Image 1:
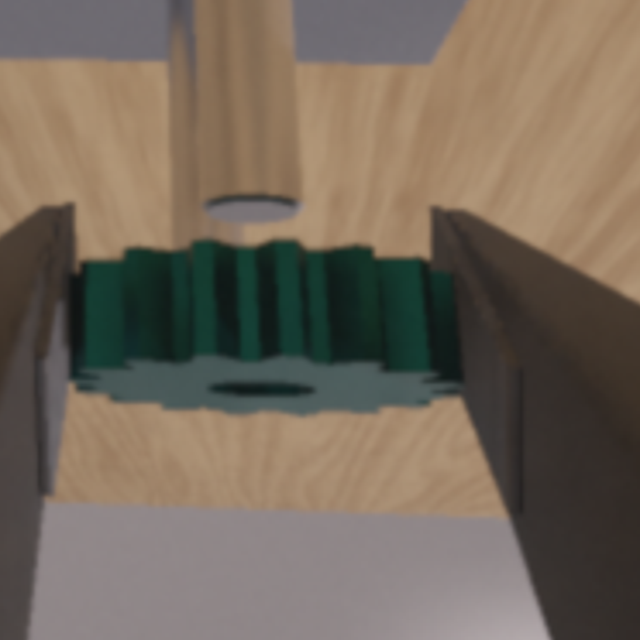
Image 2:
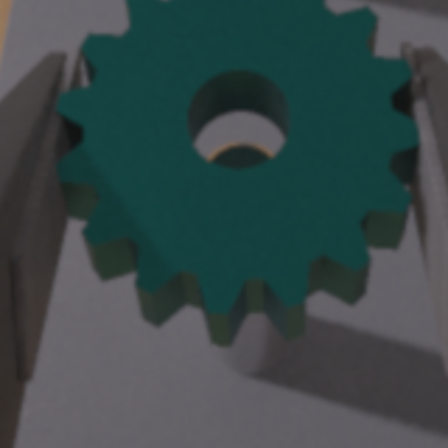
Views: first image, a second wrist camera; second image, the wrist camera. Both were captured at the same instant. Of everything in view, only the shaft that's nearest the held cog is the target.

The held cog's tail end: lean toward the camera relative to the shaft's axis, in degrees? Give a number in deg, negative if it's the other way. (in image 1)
0.1

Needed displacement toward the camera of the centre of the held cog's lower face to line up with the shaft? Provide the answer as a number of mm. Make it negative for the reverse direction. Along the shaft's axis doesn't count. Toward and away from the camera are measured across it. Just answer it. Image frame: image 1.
0

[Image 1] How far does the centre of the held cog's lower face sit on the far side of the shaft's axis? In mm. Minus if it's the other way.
0

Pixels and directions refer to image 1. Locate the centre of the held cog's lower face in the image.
(255, 282)

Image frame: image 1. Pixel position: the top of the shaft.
(252, 213)

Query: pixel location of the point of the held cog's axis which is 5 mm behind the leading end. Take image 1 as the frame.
(258, 335)

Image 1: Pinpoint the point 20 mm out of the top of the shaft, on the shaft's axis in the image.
(262, 426)

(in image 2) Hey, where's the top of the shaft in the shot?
(241, 183)

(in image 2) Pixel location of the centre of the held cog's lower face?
(240, 158)

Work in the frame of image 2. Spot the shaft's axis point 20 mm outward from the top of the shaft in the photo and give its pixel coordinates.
(238, 102)

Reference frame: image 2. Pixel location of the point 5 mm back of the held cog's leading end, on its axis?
(239, 138)

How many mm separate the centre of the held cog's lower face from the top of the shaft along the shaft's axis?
7 mm

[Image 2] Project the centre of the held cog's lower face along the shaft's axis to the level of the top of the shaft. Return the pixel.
(241, 184)

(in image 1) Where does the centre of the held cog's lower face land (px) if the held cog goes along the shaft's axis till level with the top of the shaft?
(252, 212)

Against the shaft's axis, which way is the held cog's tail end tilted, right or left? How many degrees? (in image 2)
0.0°

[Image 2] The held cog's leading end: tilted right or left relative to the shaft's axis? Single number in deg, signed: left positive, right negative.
0.0
